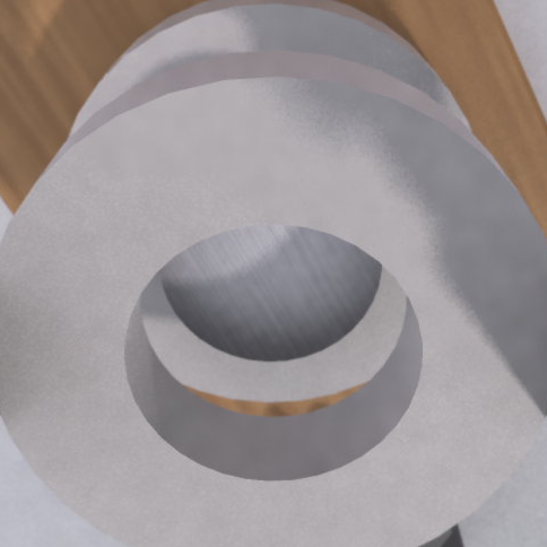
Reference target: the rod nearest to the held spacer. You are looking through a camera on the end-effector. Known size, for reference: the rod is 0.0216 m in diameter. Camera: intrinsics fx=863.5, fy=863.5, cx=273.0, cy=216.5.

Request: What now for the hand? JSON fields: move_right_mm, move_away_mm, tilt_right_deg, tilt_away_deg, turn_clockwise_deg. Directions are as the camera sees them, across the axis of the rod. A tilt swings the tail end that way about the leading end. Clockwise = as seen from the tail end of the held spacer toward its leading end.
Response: {"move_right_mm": -0.3, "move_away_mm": -0.9, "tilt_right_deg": 0, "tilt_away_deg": 0, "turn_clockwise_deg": 0}
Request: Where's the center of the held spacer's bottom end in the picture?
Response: (273, 306)
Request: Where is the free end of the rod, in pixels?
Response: (270, 266)
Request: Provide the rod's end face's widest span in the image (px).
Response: 222
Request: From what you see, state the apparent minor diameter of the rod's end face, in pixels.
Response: 199
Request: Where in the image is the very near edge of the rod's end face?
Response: (271, 160)
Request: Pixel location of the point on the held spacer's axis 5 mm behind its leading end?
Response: (273, 334)
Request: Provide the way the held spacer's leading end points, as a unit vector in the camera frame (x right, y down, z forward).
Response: [0.00, -0.39, 0.92]
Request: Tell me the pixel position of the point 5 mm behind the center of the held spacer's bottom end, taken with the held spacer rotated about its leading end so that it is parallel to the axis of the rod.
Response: (273, 334)
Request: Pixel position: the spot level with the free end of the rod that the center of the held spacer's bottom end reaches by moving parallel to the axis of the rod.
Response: (273, 274)
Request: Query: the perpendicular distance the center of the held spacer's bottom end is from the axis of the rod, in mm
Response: 0.9
